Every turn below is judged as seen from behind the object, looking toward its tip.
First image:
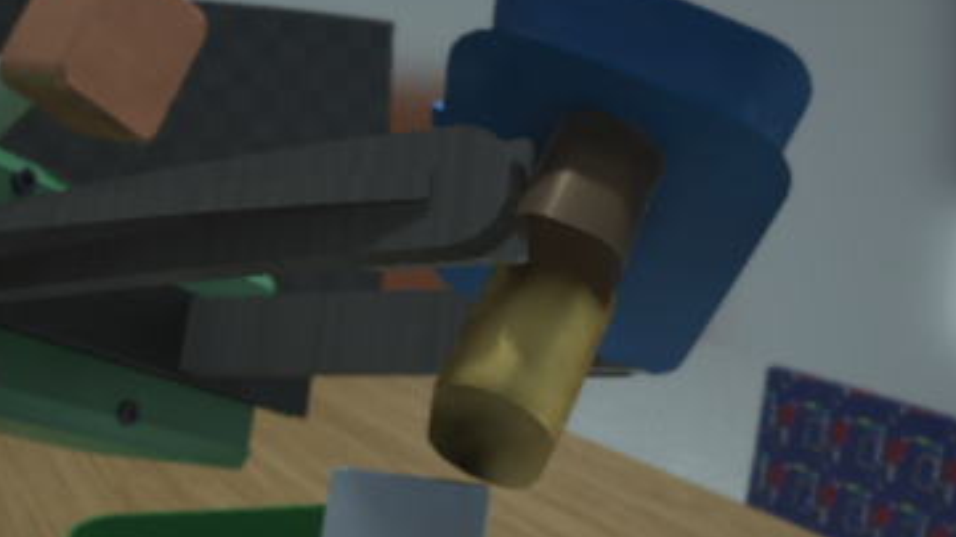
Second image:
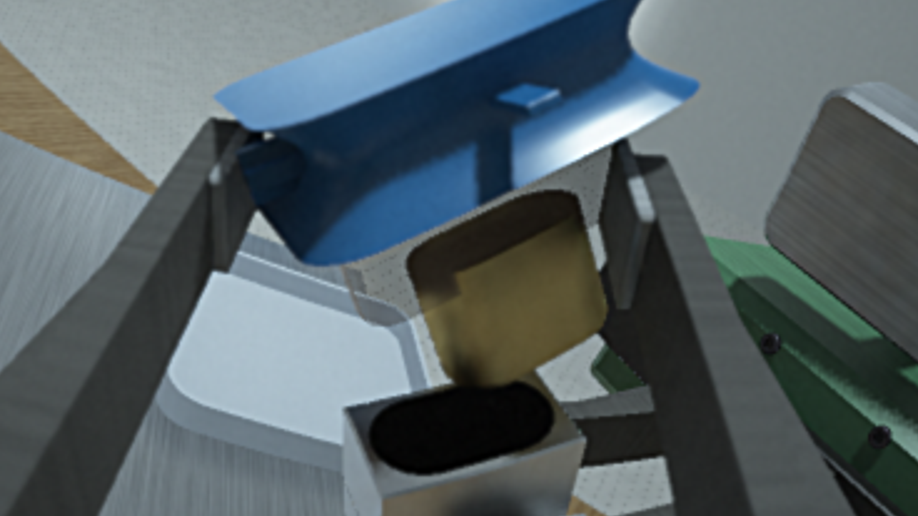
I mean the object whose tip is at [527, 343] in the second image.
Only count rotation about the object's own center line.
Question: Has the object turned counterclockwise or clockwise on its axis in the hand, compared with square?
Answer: Counterclockwise
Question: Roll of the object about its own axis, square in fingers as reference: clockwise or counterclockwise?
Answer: Counterclockwise
